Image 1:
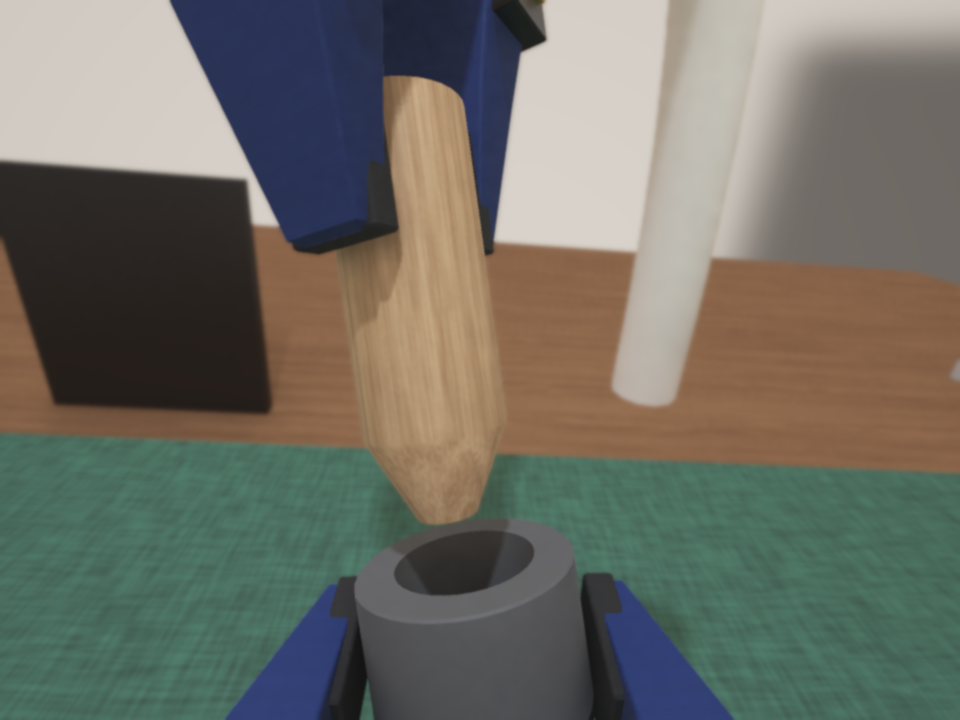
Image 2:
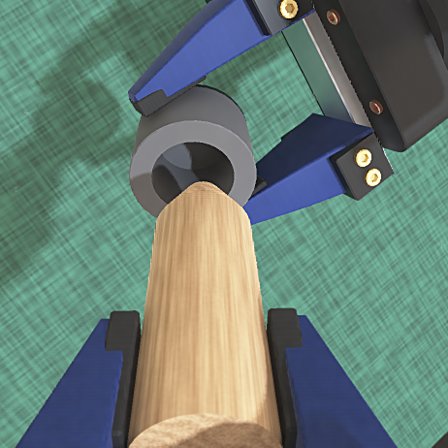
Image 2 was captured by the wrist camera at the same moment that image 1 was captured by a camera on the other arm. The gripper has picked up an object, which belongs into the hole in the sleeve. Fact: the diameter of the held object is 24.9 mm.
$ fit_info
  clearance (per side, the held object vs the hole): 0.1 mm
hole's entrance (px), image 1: (464,558)
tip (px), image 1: (447,513)
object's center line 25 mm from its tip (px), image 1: (427,370)
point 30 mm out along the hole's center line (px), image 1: (440,393)
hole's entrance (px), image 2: (193,177)
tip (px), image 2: (202,196)
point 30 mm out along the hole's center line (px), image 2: (192,246)
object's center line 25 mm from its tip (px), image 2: (203,260)
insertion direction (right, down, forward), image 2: [-0.03, -0.42, 0.91]
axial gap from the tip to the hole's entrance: 9.4 mm
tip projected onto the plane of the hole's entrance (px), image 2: (202,178)
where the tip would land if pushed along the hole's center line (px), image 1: (455,565)

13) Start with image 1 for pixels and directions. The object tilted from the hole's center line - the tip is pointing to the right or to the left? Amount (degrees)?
0°

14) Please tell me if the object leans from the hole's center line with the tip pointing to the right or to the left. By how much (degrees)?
0°

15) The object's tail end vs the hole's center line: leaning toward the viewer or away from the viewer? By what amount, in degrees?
1° away

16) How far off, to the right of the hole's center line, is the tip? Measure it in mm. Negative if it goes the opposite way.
-1.7

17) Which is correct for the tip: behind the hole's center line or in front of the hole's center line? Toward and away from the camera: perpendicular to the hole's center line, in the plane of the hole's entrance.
in front

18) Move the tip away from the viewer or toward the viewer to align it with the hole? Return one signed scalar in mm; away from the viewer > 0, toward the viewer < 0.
+2.2

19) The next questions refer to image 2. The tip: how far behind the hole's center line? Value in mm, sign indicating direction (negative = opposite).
+0.2
